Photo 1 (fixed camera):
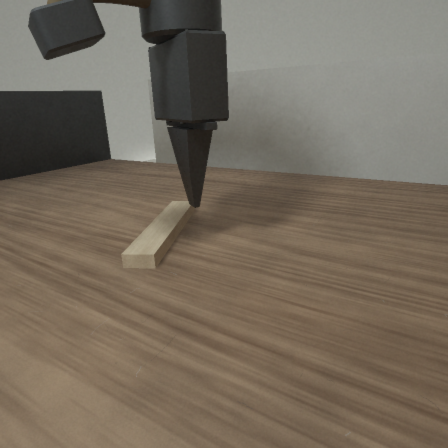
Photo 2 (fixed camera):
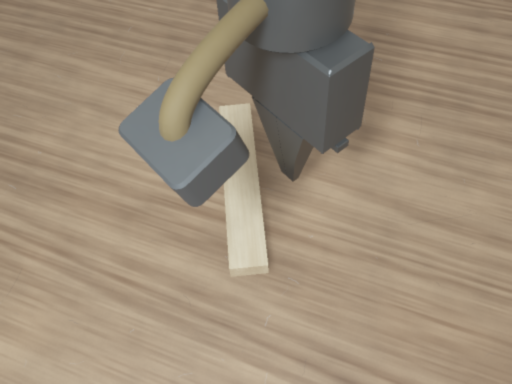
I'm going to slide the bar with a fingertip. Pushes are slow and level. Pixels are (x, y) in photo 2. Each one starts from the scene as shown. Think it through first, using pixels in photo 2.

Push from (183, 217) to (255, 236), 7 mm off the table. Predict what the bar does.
Center of mass: (241, 181)
Looking along the push, its line passes 47 mm right of the center of mass.
Pushing on the right turns it counterclockwise.
Answer: It slides, and turns counterclockwise by about 15° (seen from above).

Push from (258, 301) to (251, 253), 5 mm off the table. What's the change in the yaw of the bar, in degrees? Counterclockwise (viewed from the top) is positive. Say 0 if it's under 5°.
Center of mass: (241, 181)
The line of the push goes through the center of mass.
That leaves almost no lever to turn it.
Answer: 0
